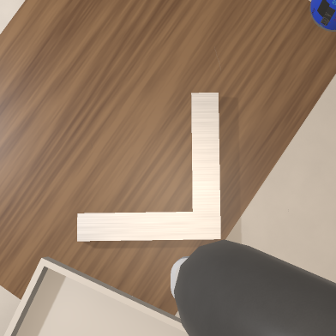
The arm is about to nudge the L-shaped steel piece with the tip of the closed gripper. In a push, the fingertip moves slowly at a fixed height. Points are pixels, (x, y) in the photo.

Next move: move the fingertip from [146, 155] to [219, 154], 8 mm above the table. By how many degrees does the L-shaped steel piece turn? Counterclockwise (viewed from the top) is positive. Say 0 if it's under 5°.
-18
